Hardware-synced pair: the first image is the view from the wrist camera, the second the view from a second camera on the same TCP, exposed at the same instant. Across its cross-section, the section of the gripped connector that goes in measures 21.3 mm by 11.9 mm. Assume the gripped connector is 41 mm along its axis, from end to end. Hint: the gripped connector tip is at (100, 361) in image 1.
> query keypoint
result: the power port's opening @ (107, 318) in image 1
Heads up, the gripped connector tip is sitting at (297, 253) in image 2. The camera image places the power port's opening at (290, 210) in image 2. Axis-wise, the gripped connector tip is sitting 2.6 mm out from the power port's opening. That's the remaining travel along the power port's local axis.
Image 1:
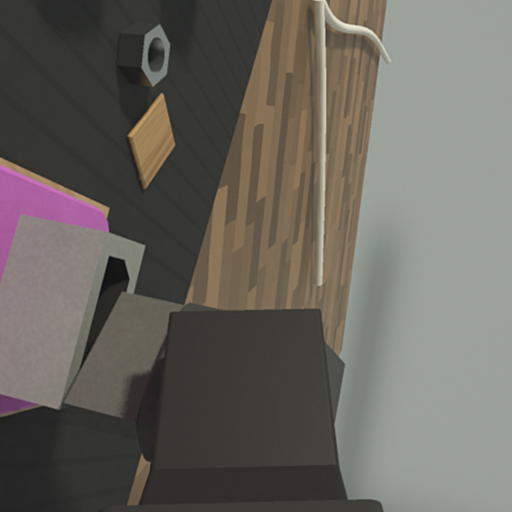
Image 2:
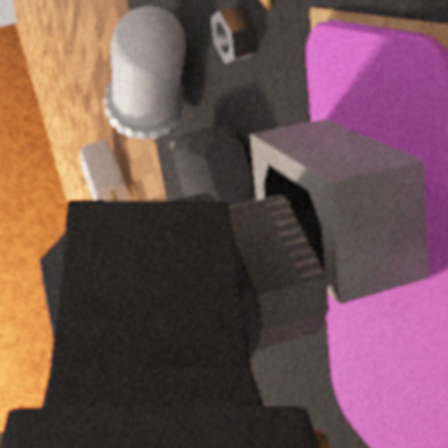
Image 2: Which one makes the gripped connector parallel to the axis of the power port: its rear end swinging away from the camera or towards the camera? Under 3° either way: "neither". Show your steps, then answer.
Tip at (297, 253)
30 mm back along its center line: (119, 300)
If it were straight, that would be at (119, 300)
The difference has a component of 0.0 px away from the camera
At about 0.84 px/mm, that's 0.0 / 0.84 = 0.0 mm
Its rear end leans asin(0.0 / 30) = 0° that way
Answer: neither

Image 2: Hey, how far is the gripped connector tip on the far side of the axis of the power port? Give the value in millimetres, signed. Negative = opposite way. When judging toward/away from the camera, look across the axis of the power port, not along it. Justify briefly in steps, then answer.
Image 2: tip at (297, 253), power port at (290, 210)
Image 1: tip at (100, 361), power port at (107, 318)
Let g be the gap along the axis, d the offset away from image 2's camera, and s the offset downward in image 2
s ≈ 7.0 mm
In image 2 it looks 0.8 mm out along the axis: 0.92 g + 0.39 d - 0.01 s = 0.8
In image 1 it looks 7.2 mm across the axis (down is positive): -0.84 d + 0.54 s = 7.2
Solving: g = 2.7 mm, d = -4.1 mm
Answer: -4.1

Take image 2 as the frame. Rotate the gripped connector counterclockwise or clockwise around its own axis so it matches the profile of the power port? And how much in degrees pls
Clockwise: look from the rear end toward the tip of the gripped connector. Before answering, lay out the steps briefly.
Across its tip, its midline runs from (270, 200) to (328, 314)
Matched to the power port, that would run from (269, 228) to (332, 284)
So it's rolled about 34° clockwise
Answer: counterclockwise, 34°
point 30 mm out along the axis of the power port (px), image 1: (267, 355)
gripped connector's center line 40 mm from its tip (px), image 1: (331, 418)
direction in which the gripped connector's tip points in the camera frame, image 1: [-0.97, -0.17, 0.18]
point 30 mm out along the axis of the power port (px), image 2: (122, 251)
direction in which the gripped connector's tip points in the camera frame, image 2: [0.95, -0.16, 0.25]
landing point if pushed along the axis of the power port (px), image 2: (312, 249)
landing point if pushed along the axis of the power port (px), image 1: (86, 358)
